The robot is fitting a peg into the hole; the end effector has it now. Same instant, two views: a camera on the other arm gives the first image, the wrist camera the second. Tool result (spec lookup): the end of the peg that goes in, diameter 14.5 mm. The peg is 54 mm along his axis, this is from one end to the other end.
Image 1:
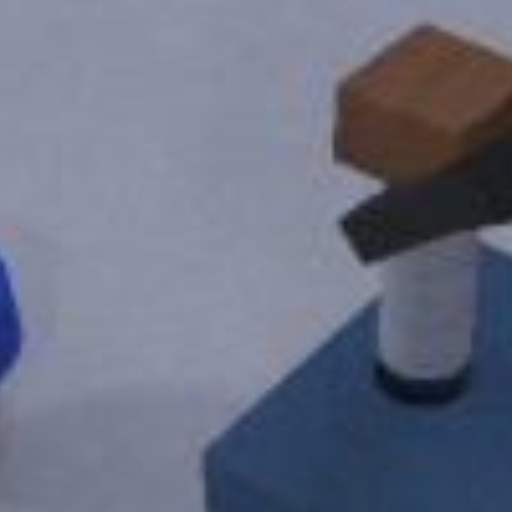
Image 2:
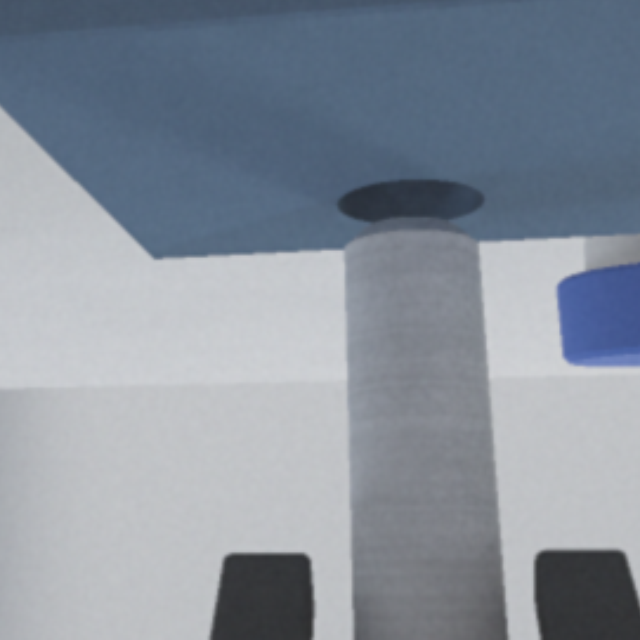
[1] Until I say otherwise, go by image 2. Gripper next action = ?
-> It's lined up and straight, so push it straight in.

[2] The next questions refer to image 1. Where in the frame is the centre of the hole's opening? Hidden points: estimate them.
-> (423, 372)

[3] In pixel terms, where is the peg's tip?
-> (424, 357)

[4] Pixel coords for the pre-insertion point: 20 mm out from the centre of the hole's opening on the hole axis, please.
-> (427, 277)

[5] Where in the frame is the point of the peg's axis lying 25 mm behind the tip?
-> (430, 236)

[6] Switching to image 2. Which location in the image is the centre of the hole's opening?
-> (410, 203)

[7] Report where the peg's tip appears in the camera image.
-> (410, 231)

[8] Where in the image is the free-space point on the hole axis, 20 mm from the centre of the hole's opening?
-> (420, 391)

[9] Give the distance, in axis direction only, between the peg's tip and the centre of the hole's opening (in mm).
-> 3

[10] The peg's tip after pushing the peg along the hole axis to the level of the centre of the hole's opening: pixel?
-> (408, 203)

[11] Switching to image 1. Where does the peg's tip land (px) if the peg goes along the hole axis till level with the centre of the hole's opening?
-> (423, 371)

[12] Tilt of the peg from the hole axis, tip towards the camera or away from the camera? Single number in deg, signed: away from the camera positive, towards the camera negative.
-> 0

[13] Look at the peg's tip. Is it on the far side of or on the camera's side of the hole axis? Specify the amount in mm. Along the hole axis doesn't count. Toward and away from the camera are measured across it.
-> 0 mm
